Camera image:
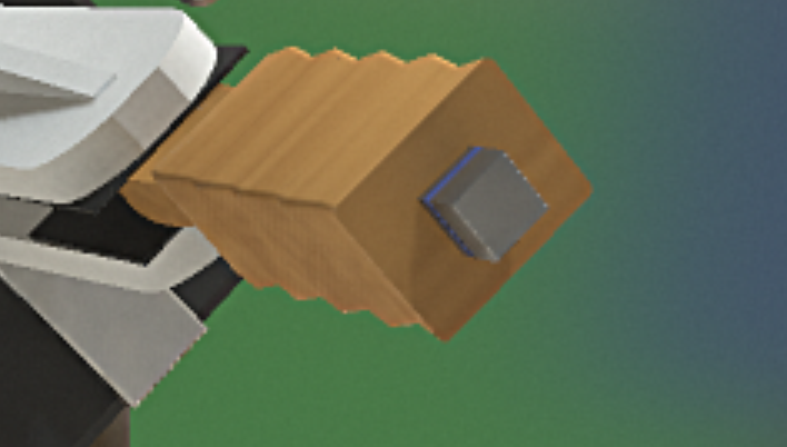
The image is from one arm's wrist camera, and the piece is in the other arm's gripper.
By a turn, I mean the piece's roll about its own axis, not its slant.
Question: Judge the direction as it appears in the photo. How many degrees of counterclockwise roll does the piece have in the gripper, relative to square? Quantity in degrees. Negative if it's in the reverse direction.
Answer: -1.9
